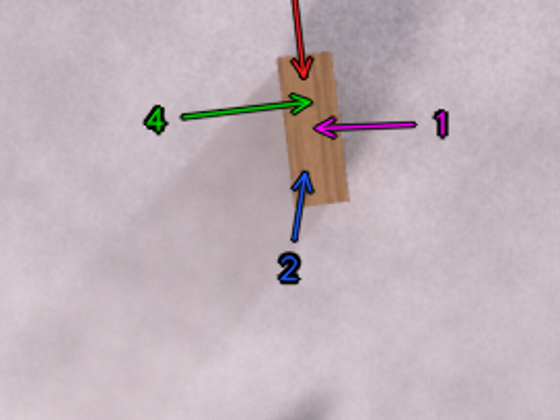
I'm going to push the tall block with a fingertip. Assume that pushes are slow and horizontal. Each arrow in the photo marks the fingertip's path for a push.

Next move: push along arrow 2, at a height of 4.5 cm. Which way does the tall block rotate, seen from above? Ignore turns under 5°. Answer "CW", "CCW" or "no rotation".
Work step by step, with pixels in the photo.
The push goes from [294, 240] to [305, 173].
In the photo, it goes mostly up.
The center of mass is at [312, 127].
The push's line passes through the center of mass.
Pushing up, through the center of mass, slides it with almost no turn.
Answer: no rotation
